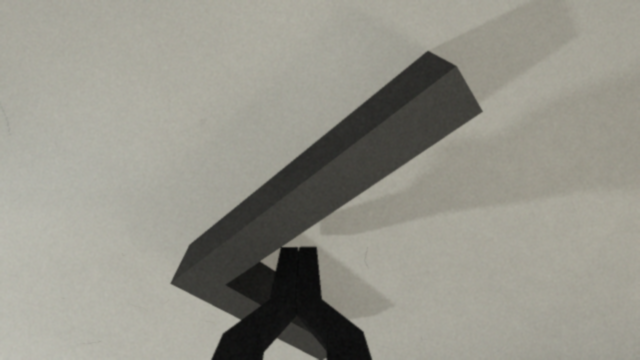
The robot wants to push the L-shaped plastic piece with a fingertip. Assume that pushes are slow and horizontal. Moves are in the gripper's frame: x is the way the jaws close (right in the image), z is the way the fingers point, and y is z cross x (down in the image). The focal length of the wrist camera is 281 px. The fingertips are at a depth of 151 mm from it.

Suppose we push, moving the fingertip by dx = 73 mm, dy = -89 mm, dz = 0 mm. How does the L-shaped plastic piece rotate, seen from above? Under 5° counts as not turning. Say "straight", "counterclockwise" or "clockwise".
straight

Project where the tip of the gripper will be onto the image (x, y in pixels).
(489, 87)
